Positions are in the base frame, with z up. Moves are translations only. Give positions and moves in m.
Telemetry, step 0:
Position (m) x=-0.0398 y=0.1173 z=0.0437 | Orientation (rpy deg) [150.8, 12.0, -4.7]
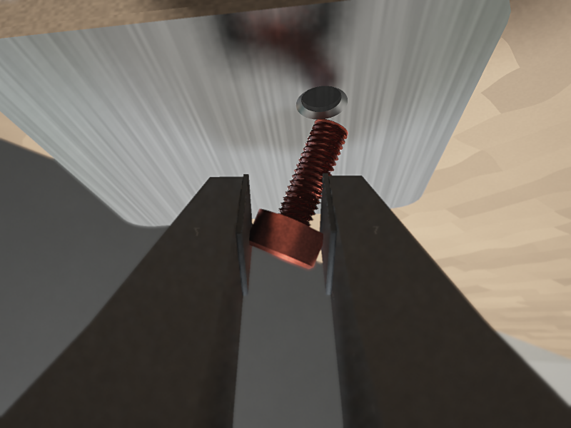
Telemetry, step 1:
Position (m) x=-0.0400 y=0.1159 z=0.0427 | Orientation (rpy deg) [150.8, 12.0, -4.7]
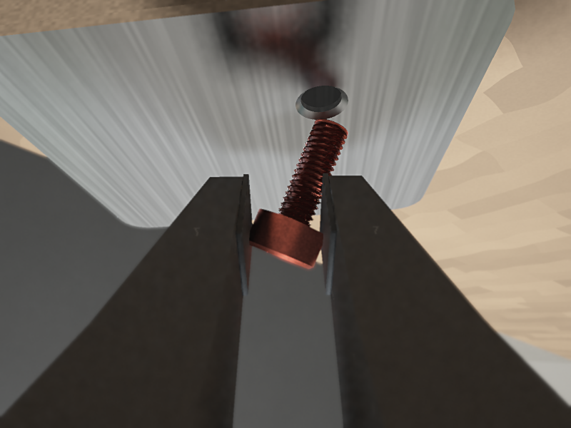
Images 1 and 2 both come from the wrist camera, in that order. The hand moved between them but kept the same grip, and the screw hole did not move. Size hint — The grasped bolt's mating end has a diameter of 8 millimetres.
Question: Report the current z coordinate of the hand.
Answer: 0.0427 m

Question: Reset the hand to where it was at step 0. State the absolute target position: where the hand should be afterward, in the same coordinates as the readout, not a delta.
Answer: x=-0.0398 y=0.1173 z=0.0437
